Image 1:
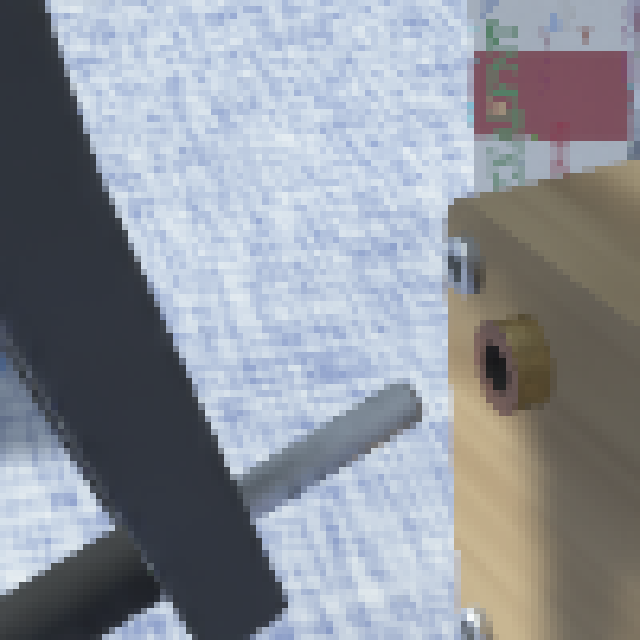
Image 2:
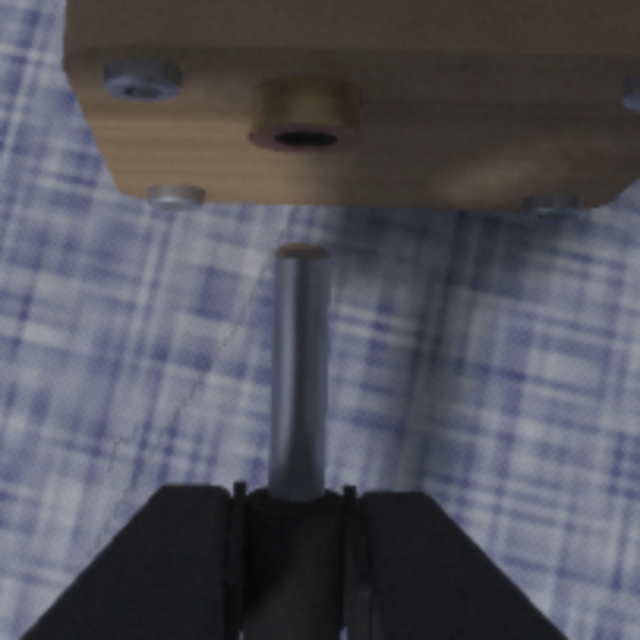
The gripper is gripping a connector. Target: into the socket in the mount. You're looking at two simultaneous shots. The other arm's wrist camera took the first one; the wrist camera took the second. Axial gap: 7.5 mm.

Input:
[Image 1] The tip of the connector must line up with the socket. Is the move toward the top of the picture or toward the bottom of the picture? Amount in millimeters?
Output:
0.6 mm up

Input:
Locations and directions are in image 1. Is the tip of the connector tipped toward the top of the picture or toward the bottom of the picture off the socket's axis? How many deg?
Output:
16° up

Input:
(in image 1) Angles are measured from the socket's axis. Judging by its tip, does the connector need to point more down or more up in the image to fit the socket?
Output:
down

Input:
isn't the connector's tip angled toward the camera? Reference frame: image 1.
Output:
yes

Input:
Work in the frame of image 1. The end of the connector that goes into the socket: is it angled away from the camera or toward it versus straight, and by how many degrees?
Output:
Toward the camera, 9°

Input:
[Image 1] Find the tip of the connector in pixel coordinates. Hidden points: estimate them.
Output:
(415,396)

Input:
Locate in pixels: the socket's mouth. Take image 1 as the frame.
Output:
(496,368)

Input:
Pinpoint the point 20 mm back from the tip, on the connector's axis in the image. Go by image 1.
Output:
(210,521)

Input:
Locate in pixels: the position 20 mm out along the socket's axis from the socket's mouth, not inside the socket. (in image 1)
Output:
(275,424)

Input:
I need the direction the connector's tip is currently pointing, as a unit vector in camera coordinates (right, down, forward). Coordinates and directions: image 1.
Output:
[0.84, -0.53, 0.12]

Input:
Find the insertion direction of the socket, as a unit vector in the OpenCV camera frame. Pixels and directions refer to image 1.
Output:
[0.90, -0.28, 0.33]

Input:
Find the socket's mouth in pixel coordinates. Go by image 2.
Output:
(306,138)

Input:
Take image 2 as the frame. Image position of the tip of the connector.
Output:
(302,246)

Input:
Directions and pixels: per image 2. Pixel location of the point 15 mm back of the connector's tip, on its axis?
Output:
(297,458)

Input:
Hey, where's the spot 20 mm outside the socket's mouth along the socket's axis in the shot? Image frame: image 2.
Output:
(300,429)

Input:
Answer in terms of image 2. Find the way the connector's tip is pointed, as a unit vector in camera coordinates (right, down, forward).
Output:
[0.02, -1.00, -0.08]

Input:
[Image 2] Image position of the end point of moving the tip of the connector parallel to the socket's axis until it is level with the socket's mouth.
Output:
(304,141)

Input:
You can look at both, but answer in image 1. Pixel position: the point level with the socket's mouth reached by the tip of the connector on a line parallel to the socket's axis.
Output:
(496,376)
